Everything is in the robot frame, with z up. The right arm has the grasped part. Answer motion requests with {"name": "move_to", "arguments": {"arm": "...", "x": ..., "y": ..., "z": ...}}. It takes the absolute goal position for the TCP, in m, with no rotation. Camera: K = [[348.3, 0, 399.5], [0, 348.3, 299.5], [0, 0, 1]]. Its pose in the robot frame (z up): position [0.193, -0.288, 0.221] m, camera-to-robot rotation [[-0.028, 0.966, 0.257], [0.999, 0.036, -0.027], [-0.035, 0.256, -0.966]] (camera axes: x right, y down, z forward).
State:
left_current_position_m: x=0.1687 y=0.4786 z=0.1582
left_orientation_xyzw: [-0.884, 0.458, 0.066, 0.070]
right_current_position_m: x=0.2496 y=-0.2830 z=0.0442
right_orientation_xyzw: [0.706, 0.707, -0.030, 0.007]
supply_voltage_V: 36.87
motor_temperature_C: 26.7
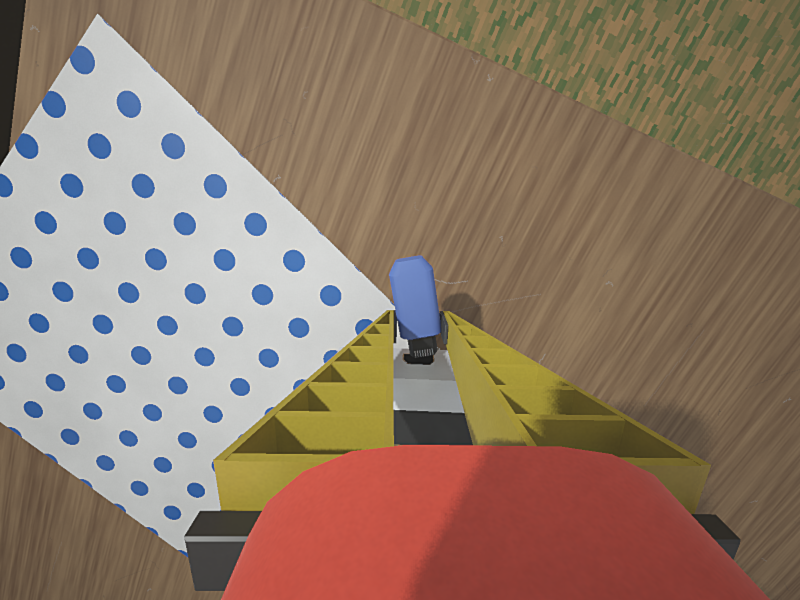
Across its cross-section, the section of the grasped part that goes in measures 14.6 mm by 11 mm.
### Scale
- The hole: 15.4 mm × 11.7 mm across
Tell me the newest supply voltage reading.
36.87 V
